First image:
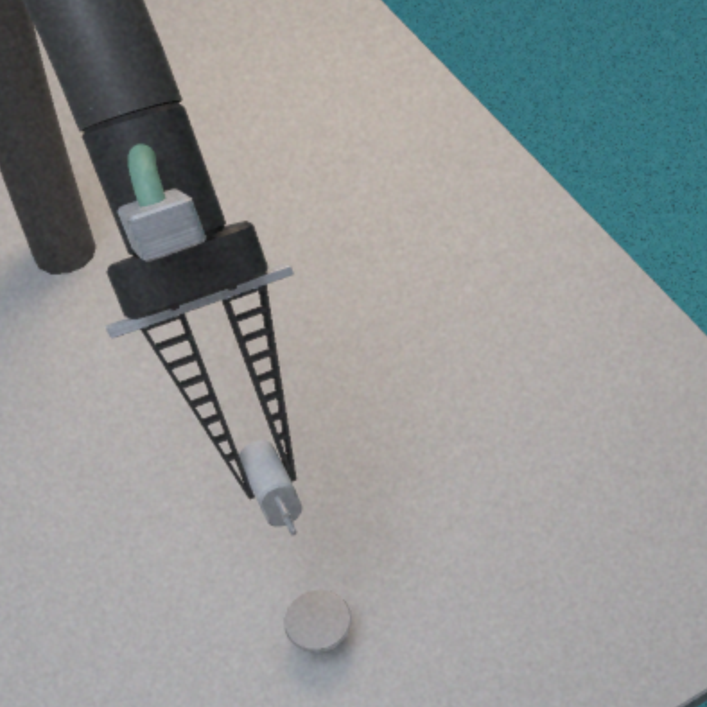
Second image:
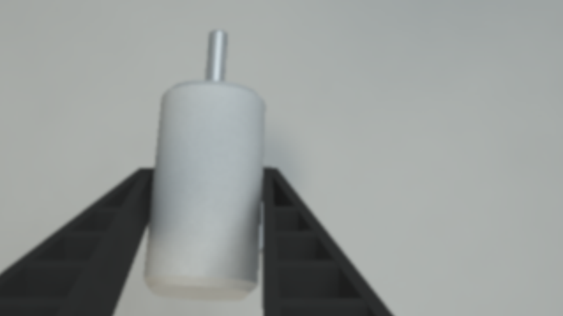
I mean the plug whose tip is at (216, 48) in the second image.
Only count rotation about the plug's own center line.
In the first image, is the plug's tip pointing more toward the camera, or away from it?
toward
